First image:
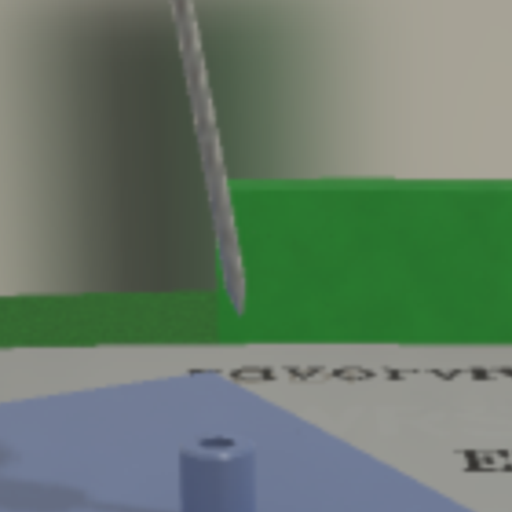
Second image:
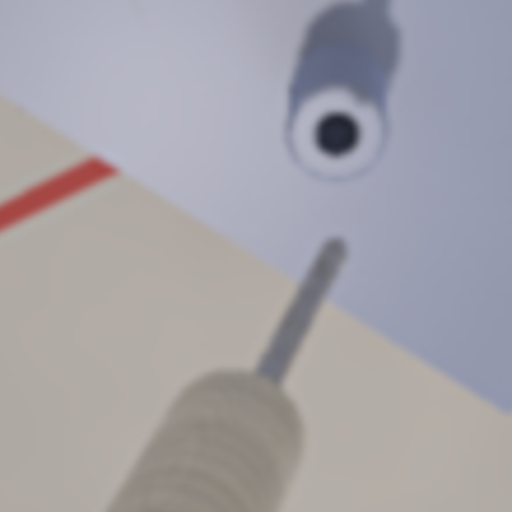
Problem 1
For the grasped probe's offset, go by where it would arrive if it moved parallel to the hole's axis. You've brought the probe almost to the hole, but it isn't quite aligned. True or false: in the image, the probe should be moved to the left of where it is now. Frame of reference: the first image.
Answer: True

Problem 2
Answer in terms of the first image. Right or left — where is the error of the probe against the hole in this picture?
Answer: Right

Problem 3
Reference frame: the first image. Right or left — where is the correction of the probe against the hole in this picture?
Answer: Left

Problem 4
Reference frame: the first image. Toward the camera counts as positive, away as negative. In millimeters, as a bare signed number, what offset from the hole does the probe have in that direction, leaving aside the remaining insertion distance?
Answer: 1

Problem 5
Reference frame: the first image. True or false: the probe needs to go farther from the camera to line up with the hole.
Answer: True

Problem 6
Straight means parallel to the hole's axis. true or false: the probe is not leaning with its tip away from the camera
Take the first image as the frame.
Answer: false

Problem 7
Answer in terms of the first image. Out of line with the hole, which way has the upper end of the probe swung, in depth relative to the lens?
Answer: Toward the lens

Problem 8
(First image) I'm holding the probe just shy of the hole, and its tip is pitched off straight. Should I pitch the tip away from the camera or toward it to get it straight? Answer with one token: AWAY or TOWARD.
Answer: TOWARD

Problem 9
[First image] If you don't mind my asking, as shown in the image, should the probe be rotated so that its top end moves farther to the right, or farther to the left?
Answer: Its top end should move 8° farther to the right.

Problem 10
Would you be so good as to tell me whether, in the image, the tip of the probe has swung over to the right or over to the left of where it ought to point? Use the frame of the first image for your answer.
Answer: It has swung 8° over to the right.

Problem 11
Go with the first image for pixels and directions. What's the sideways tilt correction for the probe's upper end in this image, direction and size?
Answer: Right, 8°
